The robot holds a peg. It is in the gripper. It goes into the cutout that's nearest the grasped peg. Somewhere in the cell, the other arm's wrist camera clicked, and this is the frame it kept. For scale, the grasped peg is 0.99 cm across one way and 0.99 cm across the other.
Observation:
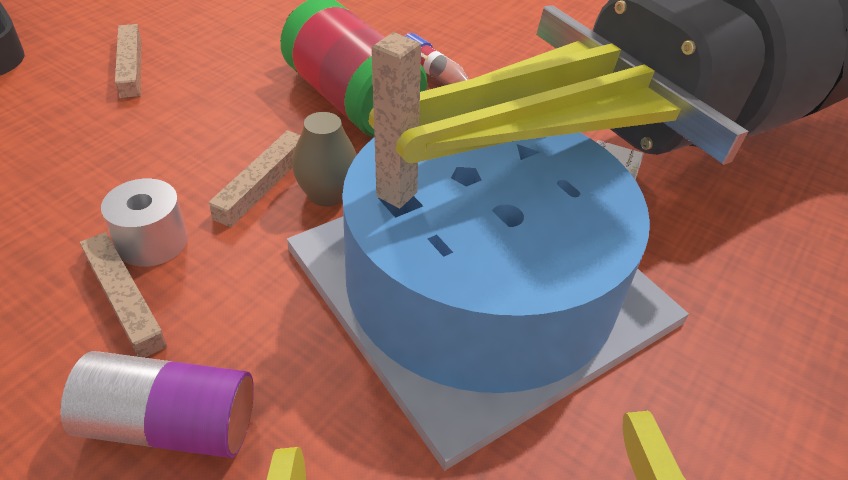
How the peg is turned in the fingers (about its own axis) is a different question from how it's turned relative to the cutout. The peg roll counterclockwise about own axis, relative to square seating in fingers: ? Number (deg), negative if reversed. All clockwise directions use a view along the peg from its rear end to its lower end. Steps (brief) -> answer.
Across its lower end, its midline runs from (387, 190) to (406, 201)
Square in the fingers, that would run from (390, 188) to (403, 203)
So it's rolled about 21° counterclockwise
So: 21
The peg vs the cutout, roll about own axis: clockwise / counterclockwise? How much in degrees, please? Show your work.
Across its lower end, its midline runs from (387, 190) to (406, 201)
Matched to the cutout, that would run from (390, 188) to (403, 203)
So it's rolled about 21° counterclockwise
So: Counterclockwise, 21°
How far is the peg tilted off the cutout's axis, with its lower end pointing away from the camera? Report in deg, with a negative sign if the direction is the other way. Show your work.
Lower end at (396, 195)
50 mm back along its center line: (396, 68)
If it were straight, that would be at (401, 66)
The difference has a component of 1.9 px towards the camera
At about 1.87 px/mm, that's 1.9 / 1.87 = 1.0 mm
Its rear end leans asin(1.0 / 50) = 1° that way, so its lower end points away from the camera
So: 1
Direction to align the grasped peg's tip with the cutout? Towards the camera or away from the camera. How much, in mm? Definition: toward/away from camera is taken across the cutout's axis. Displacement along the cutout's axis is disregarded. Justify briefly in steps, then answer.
Lower end at (396, 195), cutout at (400, 202)
Gap along the axis ≈ 1.2 mm
Pushed straight in, it lands at (396, 198)
Its miss has a component of 3.4 px away from the camera
Scale that way ≈ 1.98 px/mm
Offset = 3.4 / 1.98 = 1.7 mm
So: Towards, 1.7 mm
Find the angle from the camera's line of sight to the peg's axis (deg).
47°
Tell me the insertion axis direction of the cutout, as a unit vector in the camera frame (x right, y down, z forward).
[-0.06, 0.71, 0.71]
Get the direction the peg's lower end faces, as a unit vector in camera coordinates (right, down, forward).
[-0.03, 0.69, 0.72]
